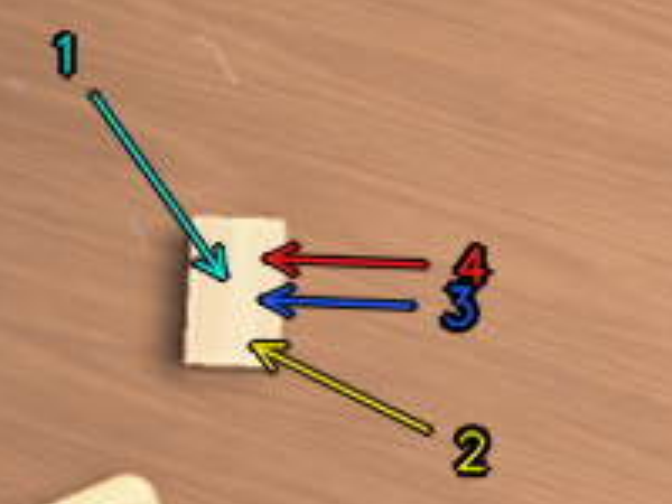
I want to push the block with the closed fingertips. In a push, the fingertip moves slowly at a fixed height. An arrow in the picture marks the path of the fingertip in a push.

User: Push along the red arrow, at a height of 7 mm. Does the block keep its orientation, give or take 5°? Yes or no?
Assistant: No

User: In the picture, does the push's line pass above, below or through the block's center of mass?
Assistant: Above it

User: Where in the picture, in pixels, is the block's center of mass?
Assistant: [237, 296]

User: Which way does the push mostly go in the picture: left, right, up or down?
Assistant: left

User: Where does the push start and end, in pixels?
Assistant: From [424, 264] to [268, 258]
